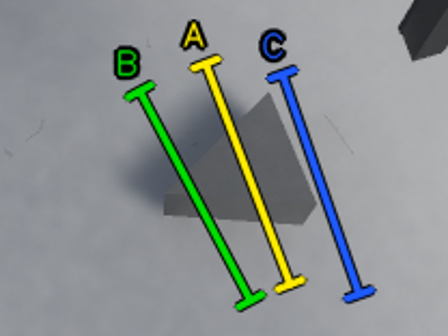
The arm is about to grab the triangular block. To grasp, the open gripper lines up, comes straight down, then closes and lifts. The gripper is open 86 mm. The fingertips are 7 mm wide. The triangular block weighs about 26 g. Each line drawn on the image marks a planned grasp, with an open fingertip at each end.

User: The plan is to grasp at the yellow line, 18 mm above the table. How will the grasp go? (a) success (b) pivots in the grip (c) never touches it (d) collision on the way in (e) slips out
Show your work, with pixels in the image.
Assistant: Open fingertips: (205, 63) and (290, 284)
Way in: clear.
The fingers overlap it by 10 mm from their tips.
Width at the pads: 31 mm
Once gripped, the pads press on it about 25° from head-on.
Weight: about 26 g
Center of mass: (245, 175), 0 mm horizontally from the middle of where it's gripped
The pads can hold that.
Answer: a
